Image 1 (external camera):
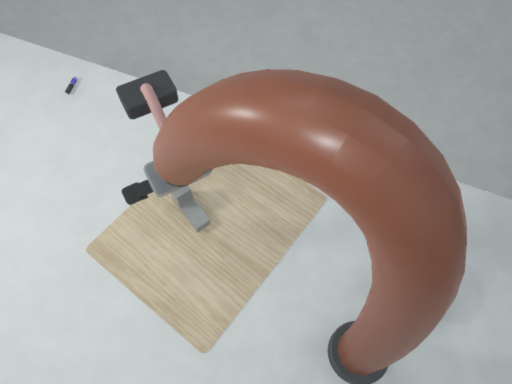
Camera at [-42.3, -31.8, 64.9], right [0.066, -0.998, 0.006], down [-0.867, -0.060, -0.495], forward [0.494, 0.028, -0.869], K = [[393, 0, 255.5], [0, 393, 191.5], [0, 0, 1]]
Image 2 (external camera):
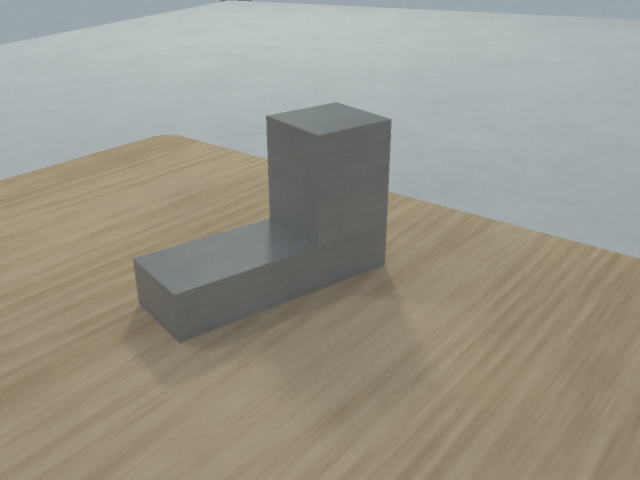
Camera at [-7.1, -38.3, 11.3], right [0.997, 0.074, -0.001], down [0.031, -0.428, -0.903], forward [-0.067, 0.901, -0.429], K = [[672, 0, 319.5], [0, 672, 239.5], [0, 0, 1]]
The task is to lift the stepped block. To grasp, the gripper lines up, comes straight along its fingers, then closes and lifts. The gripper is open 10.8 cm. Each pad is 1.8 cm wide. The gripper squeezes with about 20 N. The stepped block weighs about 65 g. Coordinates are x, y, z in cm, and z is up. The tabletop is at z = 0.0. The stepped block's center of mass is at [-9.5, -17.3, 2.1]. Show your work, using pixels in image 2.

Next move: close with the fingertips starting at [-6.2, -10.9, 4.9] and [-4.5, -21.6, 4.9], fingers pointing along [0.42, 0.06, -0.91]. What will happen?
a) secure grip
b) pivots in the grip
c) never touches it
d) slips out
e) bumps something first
Open fingertips: [393, 94] and [466, 190]
Their height above the table: 4.9 cm
Way in: clear.
The fingers overlap it by 0.9 cm from their tips.
They meet a corner or a slope.
That's too steep for friction to hold.
Answer: d
